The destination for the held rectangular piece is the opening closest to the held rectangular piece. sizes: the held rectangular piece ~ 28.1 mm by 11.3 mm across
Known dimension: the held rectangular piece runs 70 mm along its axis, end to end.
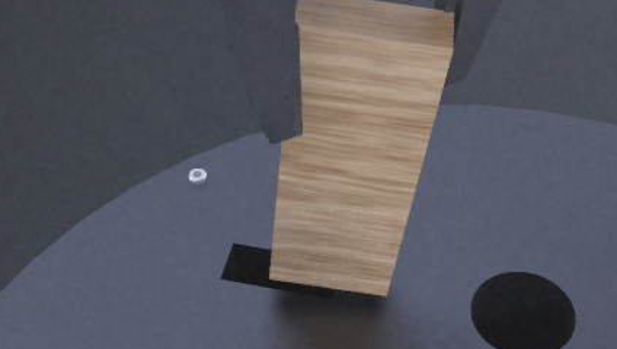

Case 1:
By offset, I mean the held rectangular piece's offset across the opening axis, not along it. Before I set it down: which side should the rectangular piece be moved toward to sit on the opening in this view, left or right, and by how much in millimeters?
Left, 12 millimeters
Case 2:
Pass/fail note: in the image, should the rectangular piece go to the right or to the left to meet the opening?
To the left
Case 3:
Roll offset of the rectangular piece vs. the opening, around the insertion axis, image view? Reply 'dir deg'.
ccw 7
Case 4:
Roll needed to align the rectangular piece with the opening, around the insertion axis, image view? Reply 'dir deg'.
cw 7
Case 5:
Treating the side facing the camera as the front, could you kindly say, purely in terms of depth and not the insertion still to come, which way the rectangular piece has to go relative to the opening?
Toward the back
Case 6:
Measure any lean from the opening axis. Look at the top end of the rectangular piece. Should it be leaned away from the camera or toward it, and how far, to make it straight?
Toward the camera, 3 degrees
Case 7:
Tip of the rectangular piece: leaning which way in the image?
Left
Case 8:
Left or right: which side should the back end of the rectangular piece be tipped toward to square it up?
Left
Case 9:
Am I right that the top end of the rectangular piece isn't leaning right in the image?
No
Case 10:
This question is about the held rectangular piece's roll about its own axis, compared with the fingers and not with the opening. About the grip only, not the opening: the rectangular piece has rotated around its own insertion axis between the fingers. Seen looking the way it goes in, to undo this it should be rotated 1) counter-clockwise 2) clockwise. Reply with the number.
1
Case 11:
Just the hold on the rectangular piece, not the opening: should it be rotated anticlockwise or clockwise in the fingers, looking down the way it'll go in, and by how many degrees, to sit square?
Anticlockwise, 31°
